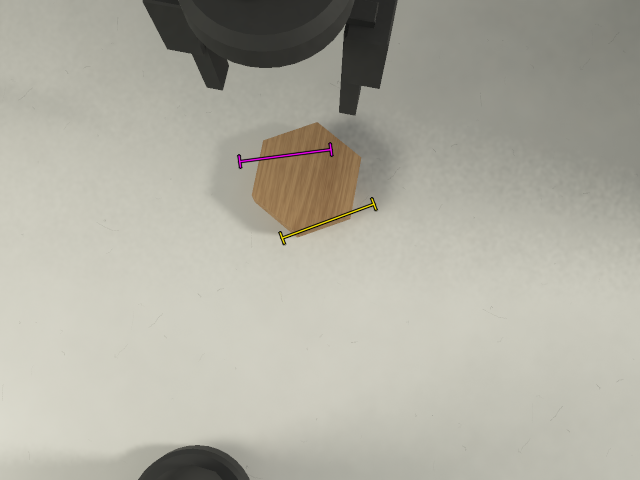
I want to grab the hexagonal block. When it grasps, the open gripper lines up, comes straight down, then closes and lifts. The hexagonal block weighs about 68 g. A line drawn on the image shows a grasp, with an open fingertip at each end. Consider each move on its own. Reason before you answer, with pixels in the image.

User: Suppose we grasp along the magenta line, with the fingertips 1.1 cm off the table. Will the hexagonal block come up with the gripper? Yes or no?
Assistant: Open fingertips: (239, 161) and (330, 149)
Way in: a finger hits the hexagonal block at (343, 152).
Answer: No

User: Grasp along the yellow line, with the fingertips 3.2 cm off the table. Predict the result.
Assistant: Open fingertips: (282, 238) and (373, 204)
Way in: clear.
Between the pads: nothing. They close 1.0 cm short of it.
Answer: The fingers miss it, and close on air.
